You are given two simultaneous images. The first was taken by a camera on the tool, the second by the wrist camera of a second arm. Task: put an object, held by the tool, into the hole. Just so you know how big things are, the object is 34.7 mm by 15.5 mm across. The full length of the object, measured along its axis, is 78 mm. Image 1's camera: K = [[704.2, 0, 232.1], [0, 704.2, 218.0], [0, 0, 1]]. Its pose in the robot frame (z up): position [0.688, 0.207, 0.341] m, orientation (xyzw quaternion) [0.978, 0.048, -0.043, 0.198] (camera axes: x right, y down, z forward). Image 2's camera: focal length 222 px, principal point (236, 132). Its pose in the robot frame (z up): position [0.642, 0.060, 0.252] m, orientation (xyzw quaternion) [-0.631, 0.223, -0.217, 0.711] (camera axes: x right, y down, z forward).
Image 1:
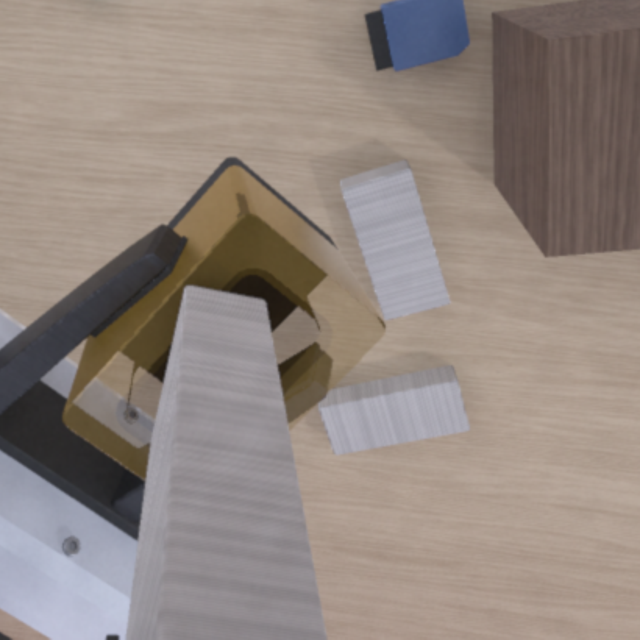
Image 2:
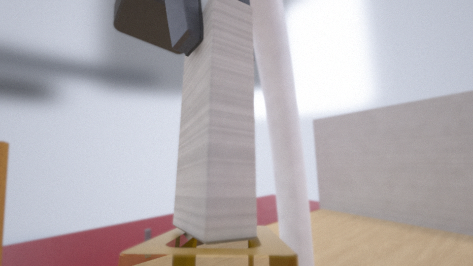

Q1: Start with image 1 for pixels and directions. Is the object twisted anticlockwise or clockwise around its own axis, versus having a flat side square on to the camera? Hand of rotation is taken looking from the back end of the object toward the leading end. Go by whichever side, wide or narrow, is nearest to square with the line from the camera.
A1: clockwise
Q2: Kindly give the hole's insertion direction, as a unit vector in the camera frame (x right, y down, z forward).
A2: [-0.06, -0.28, 0.96]
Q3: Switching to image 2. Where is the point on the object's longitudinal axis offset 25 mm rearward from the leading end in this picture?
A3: (211, 155)
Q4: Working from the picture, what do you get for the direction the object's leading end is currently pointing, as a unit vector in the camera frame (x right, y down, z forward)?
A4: [0.00, 0.97, -0.26]
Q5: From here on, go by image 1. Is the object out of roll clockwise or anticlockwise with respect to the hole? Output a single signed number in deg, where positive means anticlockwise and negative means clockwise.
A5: 29
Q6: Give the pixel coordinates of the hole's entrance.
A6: (223, 375)
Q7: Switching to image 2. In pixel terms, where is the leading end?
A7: (208, 232)
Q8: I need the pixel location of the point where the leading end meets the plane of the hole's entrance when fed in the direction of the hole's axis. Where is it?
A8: (208, 234)
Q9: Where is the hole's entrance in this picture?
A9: (219, 234)
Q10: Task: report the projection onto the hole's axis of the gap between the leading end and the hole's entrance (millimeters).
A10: 0.8
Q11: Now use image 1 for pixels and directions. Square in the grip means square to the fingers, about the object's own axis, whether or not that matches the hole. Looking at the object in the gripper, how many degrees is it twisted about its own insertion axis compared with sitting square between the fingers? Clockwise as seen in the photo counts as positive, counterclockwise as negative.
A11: 14°
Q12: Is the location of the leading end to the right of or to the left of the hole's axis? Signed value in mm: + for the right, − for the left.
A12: -3.2
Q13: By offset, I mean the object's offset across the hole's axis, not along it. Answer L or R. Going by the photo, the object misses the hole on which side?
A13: L
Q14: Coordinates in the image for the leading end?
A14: (206, 371)
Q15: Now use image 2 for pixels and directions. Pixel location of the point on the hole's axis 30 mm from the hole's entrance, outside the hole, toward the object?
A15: (221, 144)
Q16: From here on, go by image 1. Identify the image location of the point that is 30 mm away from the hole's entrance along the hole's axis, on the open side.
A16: (232, 470)
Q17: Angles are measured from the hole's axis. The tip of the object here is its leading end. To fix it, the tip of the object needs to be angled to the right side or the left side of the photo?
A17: It needs to be angled to the left side.
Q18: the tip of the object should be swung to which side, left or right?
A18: left
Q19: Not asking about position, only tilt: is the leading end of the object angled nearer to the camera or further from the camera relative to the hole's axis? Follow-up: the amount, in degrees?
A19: 1° nearer
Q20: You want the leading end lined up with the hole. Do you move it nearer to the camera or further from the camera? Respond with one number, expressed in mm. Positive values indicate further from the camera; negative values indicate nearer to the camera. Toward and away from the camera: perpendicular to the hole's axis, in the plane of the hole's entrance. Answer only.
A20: 1.6
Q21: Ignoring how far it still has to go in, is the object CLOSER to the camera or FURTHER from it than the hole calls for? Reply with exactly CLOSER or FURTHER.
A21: CLOSER
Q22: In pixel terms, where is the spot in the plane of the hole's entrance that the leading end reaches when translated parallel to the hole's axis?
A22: (206, 369)
